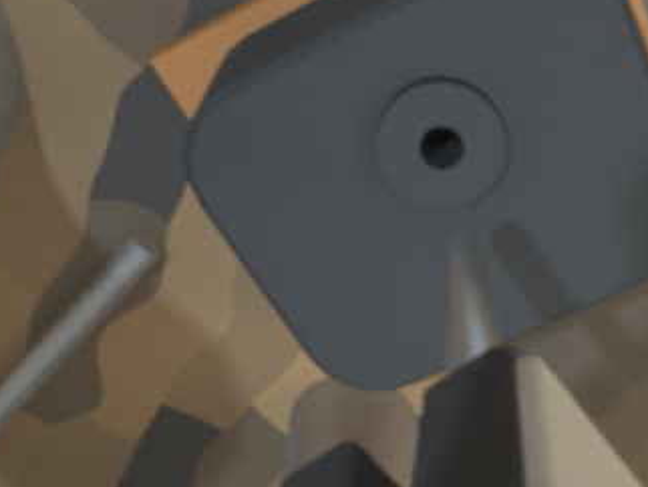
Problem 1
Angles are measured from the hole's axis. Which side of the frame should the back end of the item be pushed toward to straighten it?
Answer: Left
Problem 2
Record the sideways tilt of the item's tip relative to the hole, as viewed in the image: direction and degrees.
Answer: Left, 1.7°
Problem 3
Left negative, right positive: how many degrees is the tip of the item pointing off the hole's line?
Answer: -1.7°
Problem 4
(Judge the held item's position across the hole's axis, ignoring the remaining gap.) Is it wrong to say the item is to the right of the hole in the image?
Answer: No
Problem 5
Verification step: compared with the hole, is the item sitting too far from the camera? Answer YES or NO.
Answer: YES
